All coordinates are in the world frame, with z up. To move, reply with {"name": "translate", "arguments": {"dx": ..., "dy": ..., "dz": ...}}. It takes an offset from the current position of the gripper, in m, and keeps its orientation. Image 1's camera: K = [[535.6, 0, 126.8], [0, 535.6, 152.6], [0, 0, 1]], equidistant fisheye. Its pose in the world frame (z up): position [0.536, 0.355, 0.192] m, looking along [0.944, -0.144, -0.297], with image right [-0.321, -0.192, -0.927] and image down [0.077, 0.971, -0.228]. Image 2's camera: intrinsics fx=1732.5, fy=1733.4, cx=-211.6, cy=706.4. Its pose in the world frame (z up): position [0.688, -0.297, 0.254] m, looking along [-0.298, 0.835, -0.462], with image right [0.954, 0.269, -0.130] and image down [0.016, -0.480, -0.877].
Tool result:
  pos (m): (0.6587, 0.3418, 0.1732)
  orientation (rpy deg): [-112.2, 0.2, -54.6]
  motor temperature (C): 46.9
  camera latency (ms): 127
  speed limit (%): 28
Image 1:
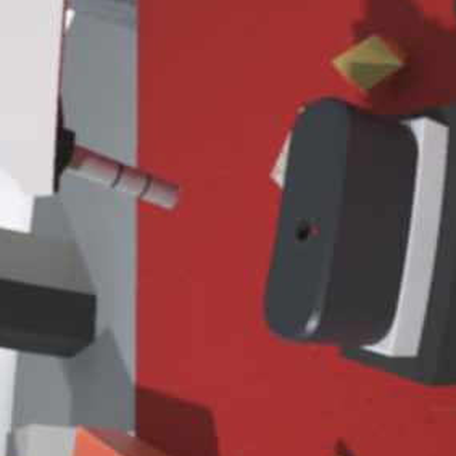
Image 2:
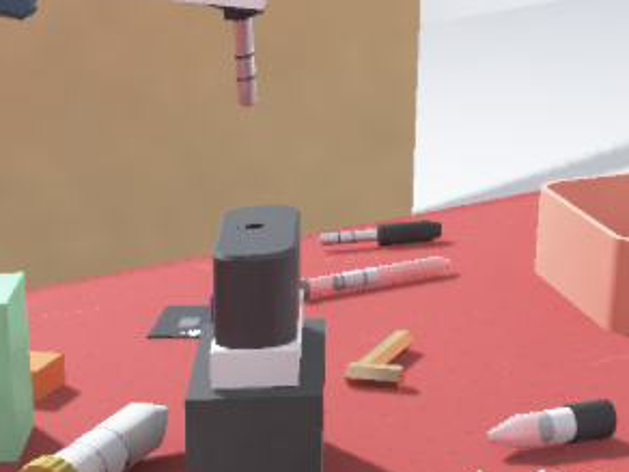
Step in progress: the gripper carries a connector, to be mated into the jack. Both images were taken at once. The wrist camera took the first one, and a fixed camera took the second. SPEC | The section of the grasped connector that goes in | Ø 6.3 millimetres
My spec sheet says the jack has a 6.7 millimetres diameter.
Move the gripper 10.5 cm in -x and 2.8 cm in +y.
{"name": "translate", "arguments": {"dx": -0.1050, "dy": 0.0280, "dz": 0.0000}}
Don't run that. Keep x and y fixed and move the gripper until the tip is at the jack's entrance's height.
{"name": "translate", "arguments": {"dx": 0.0000, "dy": 0.0000, "dz": -0.0423}}
